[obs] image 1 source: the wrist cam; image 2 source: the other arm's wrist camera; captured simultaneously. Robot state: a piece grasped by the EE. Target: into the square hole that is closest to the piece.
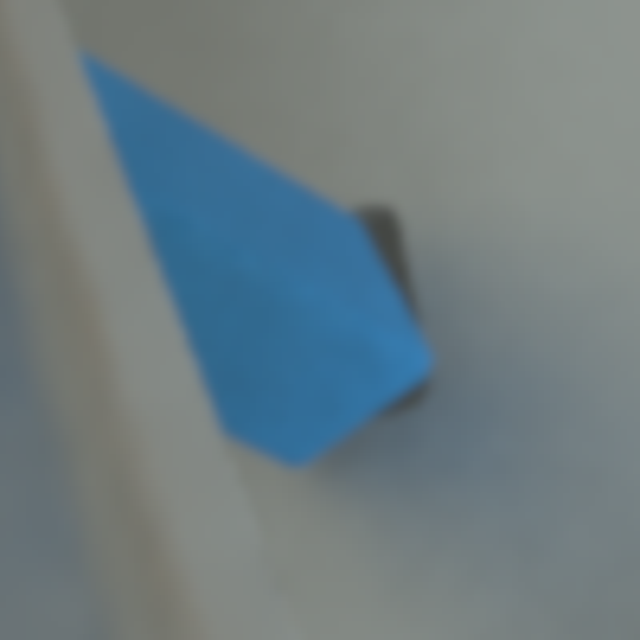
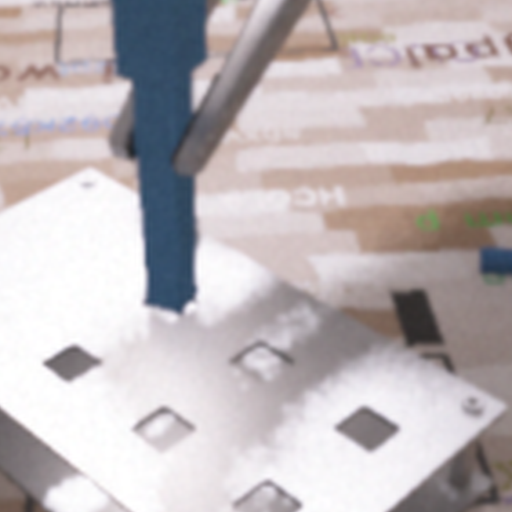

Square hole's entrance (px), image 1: [324, 323]
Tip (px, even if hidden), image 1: [326, 341]
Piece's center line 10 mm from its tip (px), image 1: [229, 288]
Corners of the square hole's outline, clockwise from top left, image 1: [222, 250], [395, 196], [435, 402], [252, 452]
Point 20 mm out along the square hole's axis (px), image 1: [125, 214]
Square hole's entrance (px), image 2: [168, 303]
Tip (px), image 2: [172, 300]
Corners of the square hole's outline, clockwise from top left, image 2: [136, 303], [169, 283], [201, 302], [167, 323]
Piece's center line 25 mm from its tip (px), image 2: [168, 215]
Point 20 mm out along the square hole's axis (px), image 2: [166, 235]
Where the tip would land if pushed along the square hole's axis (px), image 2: [172, 301]
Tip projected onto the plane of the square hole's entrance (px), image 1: [327, 342]
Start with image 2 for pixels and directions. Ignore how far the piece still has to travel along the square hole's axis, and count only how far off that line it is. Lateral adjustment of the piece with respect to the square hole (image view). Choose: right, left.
Left
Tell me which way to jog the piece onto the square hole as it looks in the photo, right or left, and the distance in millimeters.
Left, 0.8 millimeters
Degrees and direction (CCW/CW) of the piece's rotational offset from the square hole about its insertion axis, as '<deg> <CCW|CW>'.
19 CCW
